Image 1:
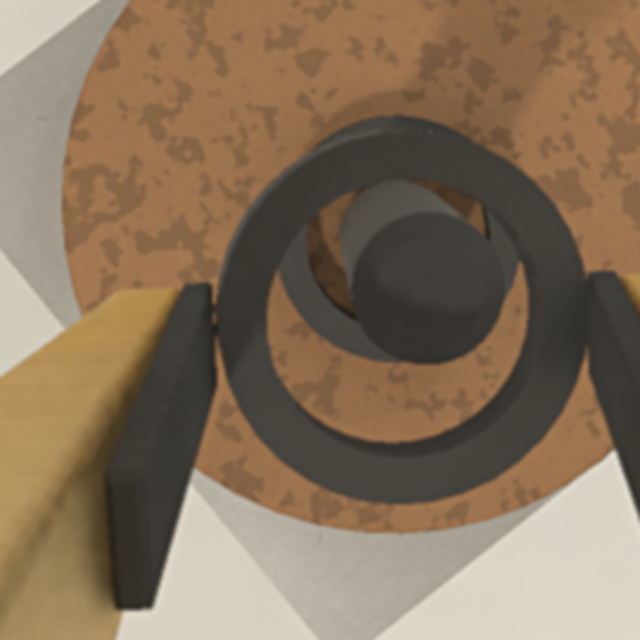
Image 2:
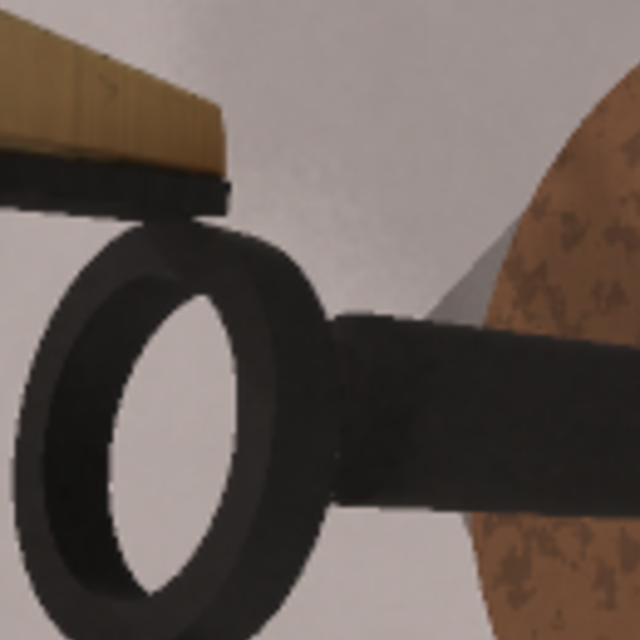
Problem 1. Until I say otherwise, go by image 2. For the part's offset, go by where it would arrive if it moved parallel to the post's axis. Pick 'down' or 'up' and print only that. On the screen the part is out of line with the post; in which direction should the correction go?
up

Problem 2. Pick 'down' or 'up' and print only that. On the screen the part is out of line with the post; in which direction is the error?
down

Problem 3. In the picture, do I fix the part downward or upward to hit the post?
Fix it upward in the picture.

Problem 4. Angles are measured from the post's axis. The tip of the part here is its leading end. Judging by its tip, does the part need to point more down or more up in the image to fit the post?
up
